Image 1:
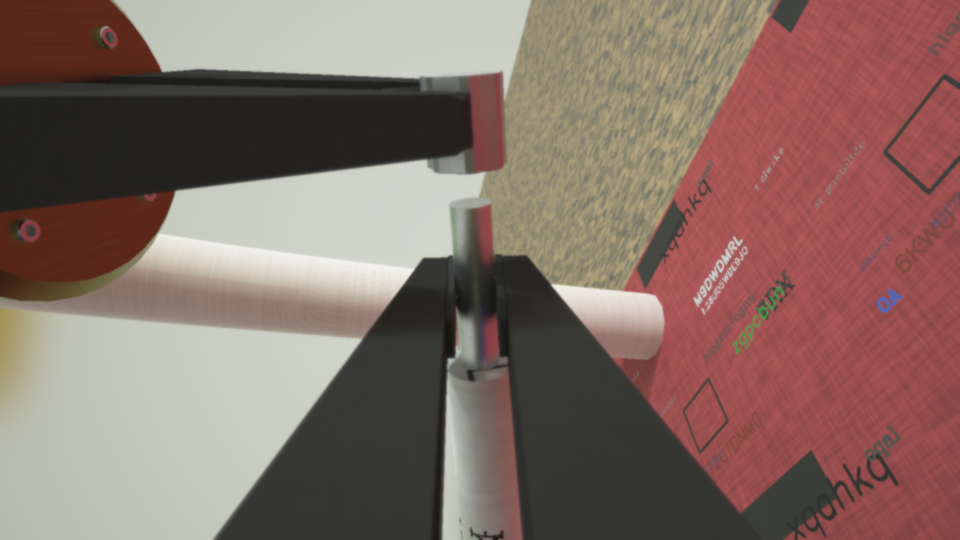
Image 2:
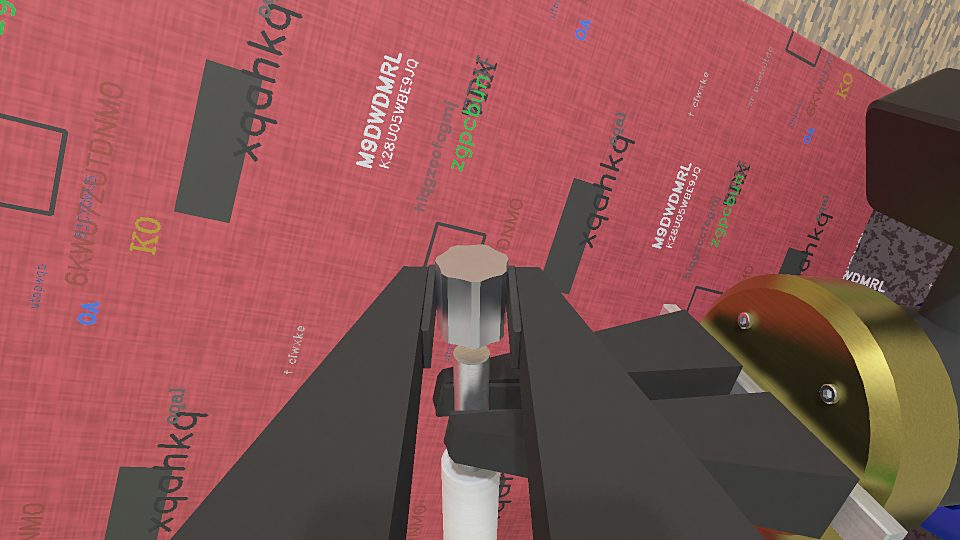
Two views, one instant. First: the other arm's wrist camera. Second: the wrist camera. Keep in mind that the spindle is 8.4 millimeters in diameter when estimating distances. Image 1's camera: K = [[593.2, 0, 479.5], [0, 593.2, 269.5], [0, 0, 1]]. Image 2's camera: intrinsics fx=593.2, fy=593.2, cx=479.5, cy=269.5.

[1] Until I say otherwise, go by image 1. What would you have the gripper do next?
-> It's lined up and straight, so push it straight on.
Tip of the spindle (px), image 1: (470, 202)
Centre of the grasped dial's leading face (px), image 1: (467, 166)
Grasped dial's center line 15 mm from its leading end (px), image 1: (462, 85)
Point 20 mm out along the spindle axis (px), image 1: (463, 97)
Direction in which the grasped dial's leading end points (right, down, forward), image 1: [0.06, 0.93, 0.36]
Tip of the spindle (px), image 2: (471, 353)
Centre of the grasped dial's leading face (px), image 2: (471, 327)
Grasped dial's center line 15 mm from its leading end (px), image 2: (472, 270)
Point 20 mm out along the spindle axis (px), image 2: (472, 279)
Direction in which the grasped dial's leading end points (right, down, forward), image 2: [-0.01, 0.85, 0.52]
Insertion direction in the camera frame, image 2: [-0.01, 0.85, 0.52]
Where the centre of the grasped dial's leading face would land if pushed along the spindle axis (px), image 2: (471, 353)
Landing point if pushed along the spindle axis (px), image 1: (470, 202)

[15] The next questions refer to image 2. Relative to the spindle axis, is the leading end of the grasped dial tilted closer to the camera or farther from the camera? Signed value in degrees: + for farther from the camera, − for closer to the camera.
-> 0
